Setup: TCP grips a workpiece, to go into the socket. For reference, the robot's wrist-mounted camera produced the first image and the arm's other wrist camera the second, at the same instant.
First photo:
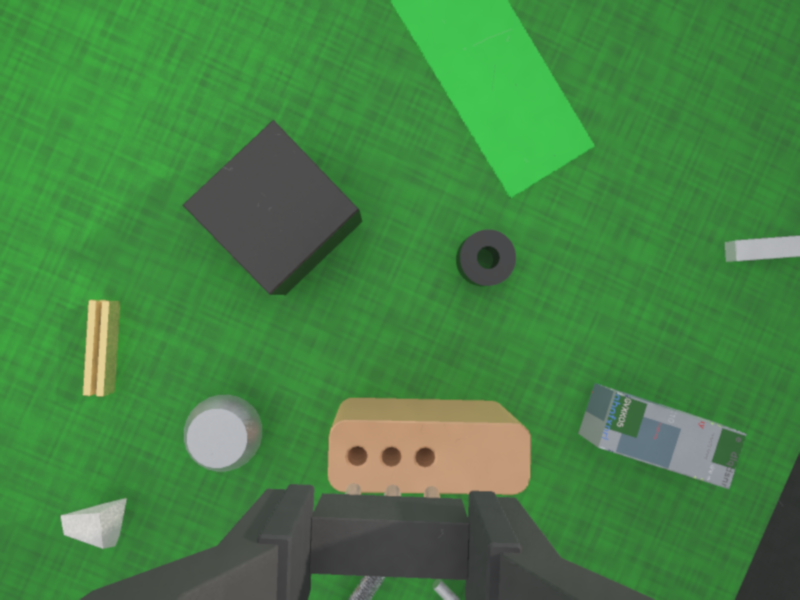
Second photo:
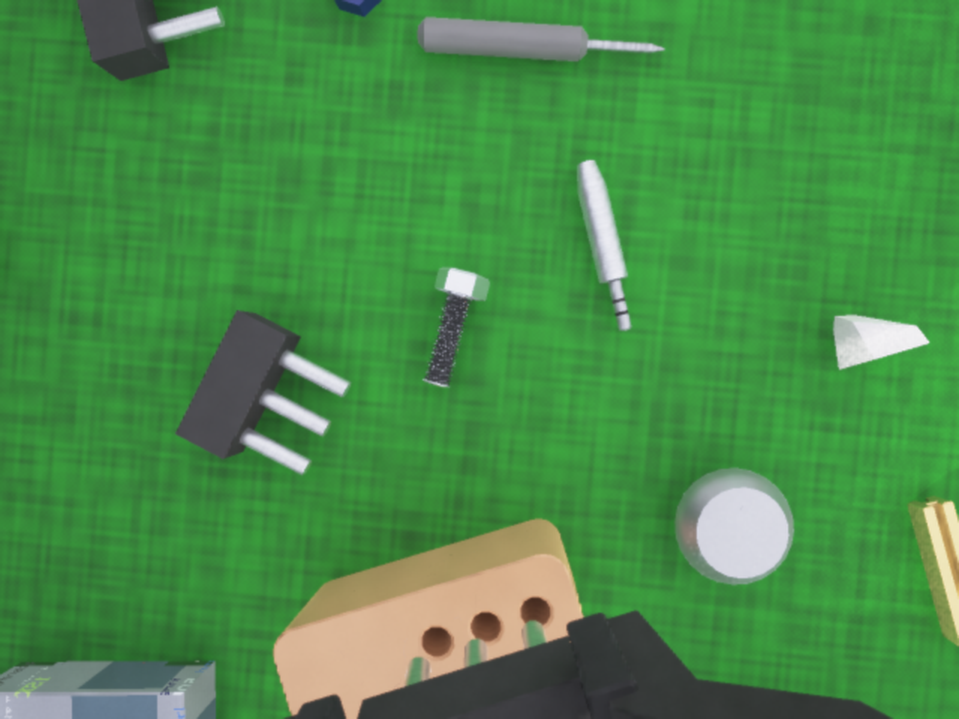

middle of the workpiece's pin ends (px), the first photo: (392, 492)
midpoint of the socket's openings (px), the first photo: (391, 457)
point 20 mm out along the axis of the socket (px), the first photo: (393, 480)
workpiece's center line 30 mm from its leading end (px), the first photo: (389, 539)
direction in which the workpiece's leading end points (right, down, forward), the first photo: [0.01, 0.04, 1.00]
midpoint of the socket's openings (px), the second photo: (485, 628)
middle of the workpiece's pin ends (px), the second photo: (476, 650)
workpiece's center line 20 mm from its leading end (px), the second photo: (476, 703)
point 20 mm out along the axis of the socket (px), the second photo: (481, 667)
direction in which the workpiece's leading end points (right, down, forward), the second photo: [-0.03, -0.05, 1.00]
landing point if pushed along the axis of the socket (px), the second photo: (481, 613)
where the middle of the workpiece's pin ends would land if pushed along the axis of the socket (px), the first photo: (391, 467)

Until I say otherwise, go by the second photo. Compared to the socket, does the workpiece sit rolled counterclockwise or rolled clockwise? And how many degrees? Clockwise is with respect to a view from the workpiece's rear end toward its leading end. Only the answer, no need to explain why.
0°

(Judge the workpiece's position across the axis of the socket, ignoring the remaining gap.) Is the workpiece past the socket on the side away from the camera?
No

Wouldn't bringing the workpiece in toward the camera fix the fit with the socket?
No

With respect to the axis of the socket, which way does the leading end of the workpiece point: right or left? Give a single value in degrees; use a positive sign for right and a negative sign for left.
-4

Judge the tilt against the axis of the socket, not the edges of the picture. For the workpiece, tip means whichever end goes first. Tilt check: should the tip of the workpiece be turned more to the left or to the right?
right

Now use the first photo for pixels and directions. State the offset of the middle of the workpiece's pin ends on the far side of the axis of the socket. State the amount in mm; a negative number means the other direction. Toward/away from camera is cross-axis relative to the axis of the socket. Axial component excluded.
+3.6

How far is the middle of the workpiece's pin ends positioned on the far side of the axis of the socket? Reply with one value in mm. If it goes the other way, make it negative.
+3.6

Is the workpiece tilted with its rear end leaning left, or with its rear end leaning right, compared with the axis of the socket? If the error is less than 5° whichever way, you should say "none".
none

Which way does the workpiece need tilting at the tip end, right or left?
Left
